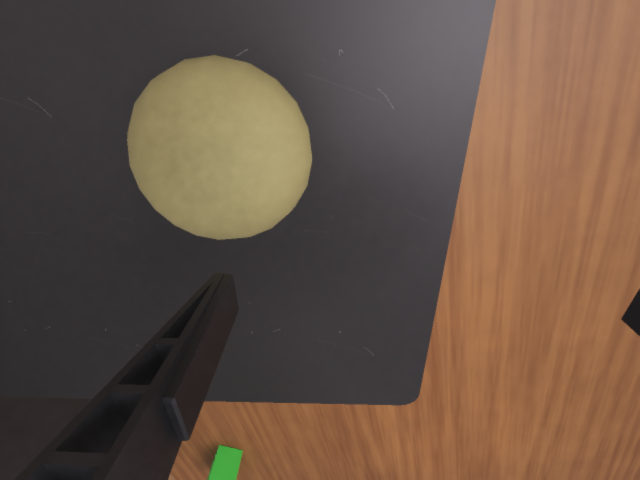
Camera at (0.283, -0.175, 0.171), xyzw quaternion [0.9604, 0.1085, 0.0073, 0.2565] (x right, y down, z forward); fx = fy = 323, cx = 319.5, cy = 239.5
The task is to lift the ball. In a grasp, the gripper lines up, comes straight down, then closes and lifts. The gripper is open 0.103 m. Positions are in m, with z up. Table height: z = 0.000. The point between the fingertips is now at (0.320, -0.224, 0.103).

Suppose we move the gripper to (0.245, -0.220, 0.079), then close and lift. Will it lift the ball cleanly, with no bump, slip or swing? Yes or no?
No

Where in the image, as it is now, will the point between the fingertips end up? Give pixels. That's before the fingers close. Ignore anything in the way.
(180, 189)

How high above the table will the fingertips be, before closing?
0.079 m
